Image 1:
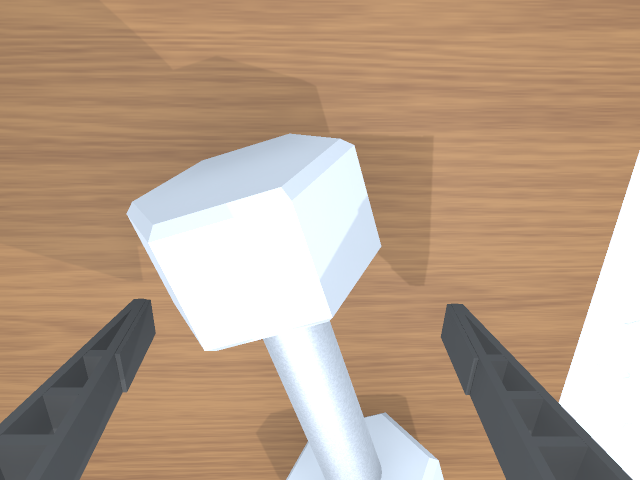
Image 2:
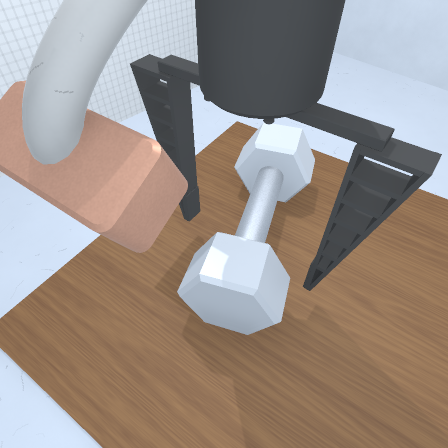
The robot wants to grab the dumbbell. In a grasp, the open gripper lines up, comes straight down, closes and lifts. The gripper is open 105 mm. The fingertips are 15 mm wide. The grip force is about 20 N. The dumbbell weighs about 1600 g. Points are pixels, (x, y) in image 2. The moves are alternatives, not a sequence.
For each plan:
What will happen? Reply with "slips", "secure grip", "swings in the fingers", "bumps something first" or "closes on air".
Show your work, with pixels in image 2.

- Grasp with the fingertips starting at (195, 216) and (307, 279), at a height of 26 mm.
Way in: clear.
The fingers overlap it by 18 mm from their tips.
Width at the pads: 29 mm
Once gripped, the pads press on it about 20° from head-on.
Weight: about 1600 g
Center of mass: (258, 214), 30 mm horizontally from the middle of where it's gripped
That's more twist than the pads can resist.
Answer: swings in the fingers

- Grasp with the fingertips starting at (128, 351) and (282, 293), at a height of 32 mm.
Way in: a finger hits the dumbbell at (279, 275).
Answer: bumps something first
